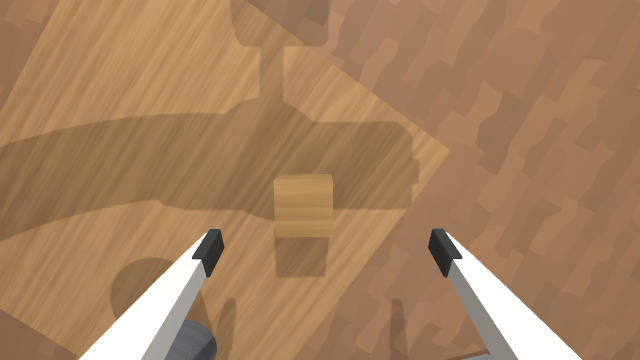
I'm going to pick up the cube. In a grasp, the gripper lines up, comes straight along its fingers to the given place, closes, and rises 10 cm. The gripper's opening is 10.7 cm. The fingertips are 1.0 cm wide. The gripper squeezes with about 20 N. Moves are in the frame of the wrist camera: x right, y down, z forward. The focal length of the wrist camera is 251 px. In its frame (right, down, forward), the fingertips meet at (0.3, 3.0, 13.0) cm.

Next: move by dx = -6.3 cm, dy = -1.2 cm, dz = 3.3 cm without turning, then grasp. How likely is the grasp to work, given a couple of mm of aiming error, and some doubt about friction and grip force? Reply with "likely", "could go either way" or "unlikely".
unlikely

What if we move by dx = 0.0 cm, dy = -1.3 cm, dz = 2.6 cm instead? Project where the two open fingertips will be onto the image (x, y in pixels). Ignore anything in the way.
(239, 207) and (411, 207)

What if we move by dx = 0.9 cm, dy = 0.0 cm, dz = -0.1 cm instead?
(239, 238) and (446, 238)

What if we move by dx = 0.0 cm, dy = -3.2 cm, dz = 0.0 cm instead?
(223, 176) and (430, 175)

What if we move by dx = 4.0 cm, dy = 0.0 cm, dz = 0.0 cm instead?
(299, 238) and (506, 238)

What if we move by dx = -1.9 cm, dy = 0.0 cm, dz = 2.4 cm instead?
(206, 229) and (380, 229)

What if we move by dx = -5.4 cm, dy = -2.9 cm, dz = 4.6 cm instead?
(170, 182) and (322, 181)

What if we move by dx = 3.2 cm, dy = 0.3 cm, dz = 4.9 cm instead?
(294, 226) and (444, 225)
